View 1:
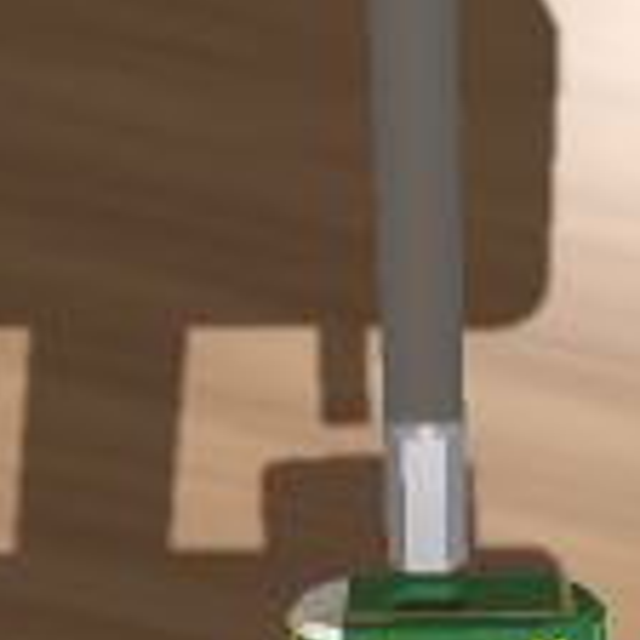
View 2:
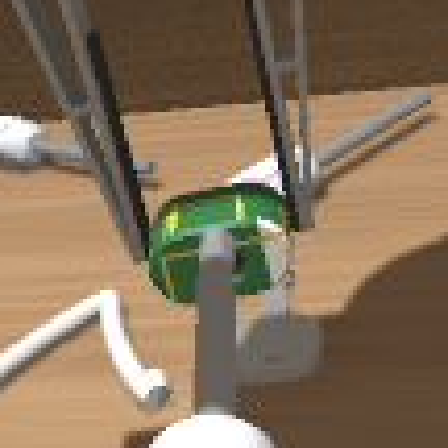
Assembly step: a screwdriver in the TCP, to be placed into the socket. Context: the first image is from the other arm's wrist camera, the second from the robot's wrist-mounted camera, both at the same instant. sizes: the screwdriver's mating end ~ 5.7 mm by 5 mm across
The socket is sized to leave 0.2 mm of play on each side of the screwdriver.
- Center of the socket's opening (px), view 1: [430, 599]
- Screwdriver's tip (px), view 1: [427, 565]
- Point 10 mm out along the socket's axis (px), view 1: [427, 476]
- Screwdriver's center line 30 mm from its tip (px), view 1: [416, 142]
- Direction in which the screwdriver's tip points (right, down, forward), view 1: [0.01, 0.95, 0.30]
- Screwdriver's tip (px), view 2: [217, 239]
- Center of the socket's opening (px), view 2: [228, 265]
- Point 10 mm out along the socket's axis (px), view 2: [227, 293]
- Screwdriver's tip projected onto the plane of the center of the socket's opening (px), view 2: [217, 224]
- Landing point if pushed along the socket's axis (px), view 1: [429, 635]

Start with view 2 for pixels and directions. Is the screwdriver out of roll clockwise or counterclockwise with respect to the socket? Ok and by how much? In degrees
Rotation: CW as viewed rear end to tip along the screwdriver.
Hard to tell from this view: probably between 16° clockwise and 16° counterclockwise. I'd look again from closer, or from another side.

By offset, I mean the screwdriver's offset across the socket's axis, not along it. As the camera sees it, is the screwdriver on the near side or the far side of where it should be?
the near side

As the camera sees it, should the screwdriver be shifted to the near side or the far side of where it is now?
the far side
